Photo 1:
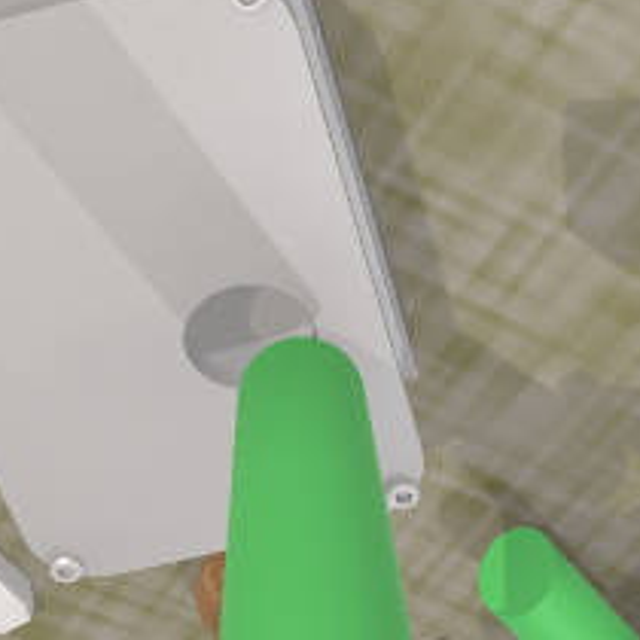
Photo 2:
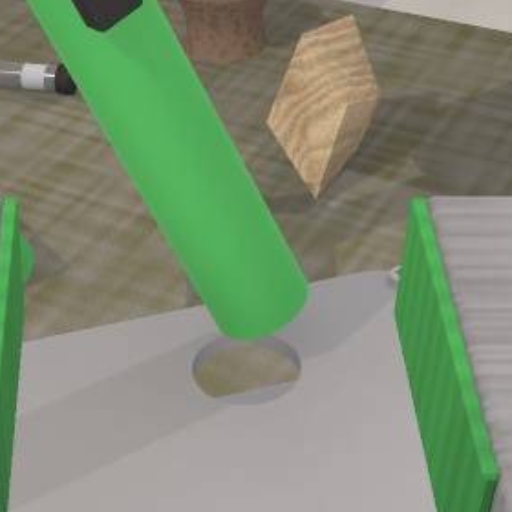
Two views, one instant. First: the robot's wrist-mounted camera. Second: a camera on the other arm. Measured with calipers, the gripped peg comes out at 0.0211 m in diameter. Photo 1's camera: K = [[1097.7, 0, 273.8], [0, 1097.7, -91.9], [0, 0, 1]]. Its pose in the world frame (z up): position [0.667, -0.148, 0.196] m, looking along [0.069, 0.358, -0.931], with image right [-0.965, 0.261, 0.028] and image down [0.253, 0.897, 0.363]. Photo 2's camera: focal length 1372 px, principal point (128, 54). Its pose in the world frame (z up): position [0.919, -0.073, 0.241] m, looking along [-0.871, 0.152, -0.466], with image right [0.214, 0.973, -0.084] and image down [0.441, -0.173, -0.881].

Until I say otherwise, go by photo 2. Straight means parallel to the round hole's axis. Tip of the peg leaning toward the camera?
No

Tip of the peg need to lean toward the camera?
Yes

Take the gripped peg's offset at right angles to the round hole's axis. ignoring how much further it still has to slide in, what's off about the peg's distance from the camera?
it's too far

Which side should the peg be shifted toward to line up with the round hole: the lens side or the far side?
the lens side

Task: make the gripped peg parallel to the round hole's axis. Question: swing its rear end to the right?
Yes

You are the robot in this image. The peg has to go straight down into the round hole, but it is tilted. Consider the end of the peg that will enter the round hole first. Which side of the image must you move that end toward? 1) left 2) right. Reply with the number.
1
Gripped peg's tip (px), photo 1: (301, 400)
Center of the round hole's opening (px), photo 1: (250, 338)
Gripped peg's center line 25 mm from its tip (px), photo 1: (306, 480)
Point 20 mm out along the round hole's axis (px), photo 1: (251, 432)
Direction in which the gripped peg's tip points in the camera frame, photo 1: [0.00, 0.00, 1.00]
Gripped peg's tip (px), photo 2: (261, 302)
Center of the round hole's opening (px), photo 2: (246, 367)
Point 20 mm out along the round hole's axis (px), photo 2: (242, 290)
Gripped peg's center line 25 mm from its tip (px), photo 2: (212, 215)
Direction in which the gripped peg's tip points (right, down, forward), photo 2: [0.44, 0.79, 0.43]
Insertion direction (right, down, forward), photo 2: [0.08, 0.88, 0.47]
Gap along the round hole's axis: 10.1 mm
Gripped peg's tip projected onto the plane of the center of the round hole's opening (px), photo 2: (263, 340)
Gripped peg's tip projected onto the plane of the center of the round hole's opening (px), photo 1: (298, 355)

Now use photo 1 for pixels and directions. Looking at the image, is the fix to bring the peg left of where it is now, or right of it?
The fix is to bring it left.

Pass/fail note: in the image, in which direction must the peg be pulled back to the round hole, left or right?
Left

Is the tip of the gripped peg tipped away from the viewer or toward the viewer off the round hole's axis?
Away
